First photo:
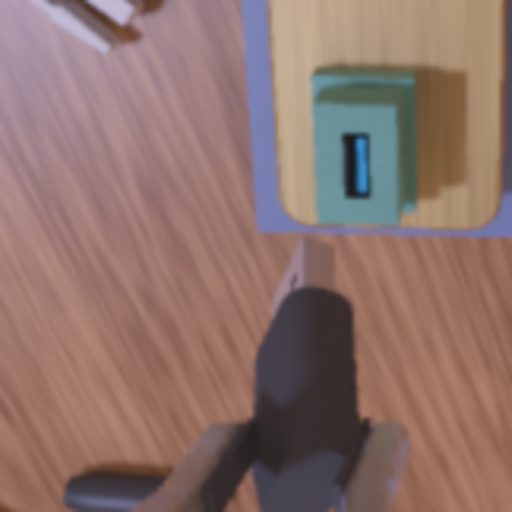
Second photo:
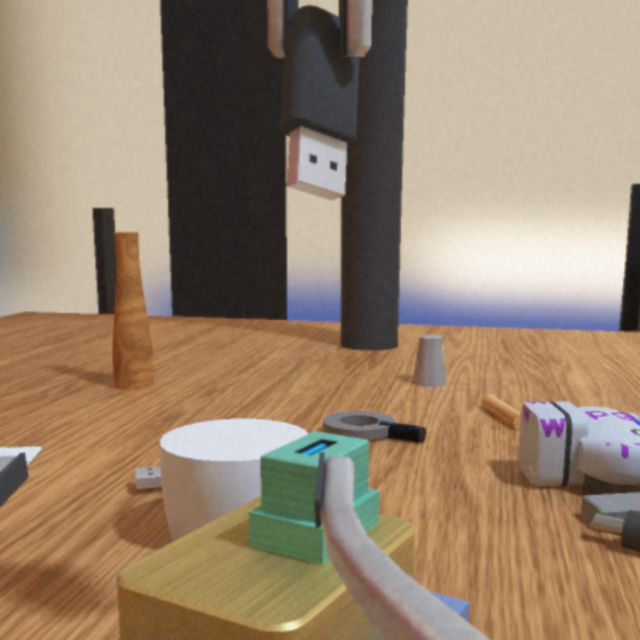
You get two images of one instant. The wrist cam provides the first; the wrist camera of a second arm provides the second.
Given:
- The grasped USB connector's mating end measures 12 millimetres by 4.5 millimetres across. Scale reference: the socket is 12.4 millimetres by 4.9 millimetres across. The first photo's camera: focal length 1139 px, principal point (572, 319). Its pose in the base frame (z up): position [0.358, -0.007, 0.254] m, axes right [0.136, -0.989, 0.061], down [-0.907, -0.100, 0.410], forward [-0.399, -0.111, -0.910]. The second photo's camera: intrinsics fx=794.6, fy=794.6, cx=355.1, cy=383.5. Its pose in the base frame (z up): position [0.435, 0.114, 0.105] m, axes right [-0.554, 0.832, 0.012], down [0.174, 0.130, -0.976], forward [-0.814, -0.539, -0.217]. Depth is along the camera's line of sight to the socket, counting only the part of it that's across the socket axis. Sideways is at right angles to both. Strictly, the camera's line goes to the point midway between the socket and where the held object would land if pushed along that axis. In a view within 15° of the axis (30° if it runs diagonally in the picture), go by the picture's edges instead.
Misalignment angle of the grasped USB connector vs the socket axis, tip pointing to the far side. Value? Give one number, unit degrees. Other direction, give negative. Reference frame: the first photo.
-14
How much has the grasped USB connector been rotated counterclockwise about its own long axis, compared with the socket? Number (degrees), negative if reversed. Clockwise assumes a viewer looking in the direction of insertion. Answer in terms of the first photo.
-24
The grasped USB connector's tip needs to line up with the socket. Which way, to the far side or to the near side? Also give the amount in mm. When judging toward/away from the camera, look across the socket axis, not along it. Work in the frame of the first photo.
far side, 1.4 mm
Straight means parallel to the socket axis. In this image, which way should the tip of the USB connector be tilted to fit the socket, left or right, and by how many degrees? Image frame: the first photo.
Right, 14 degrees
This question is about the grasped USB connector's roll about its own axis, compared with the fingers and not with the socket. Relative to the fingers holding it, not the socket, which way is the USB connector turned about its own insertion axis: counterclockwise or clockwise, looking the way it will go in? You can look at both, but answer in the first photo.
Clockwise
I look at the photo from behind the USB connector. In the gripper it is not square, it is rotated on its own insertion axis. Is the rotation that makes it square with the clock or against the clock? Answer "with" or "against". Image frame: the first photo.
against
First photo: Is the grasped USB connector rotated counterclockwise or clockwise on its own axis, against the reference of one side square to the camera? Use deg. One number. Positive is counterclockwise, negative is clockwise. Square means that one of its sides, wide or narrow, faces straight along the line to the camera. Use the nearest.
-20
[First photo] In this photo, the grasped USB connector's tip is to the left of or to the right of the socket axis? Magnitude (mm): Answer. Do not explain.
left, 1.5 mm
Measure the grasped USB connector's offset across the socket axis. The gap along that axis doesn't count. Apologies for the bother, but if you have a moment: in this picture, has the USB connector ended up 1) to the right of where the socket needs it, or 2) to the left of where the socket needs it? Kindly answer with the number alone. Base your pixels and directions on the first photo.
2
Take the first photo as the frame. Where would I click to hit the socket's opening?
(356, 166)
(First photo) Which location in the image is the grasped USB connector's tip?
(303, 272)
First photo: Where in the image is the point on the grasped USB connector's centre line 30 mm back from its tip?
(305, 436)
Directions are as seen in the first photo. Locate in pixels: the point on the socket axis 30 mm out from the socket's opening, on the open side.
(335, 221)
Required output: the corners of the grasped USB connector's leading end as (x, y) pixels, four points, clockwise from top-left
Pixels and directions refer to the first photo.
(302, 235), (335, 244), (303, 308), (272, 299)
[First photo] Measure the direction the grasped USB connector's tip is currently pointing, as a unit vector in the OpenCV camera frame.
[-0.18, -0.67, 0.72]
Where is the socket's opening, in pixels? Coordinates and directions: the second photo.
(316, 446)
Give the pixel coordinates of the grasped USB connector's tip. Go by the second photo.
(316, 191)
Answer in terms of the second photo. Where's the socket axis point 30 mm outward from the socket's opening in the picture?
(316, 315)
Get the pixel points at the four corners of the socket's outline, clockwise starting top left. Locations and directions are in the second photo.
(292, 452), (321, 438), (339, 441), (311, 455)
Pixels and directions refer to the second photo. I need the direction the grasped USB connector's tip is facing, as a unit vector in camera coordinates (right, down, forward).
[-0.04, 0.99, -0.12]
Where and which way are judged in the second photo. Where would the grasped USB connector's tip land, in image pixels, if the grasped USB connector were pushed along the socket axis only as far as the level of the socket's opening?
(315, 449)
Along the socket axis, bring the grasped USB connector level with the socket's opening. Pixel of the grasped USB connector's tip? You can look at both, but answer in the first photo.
(351, 156)
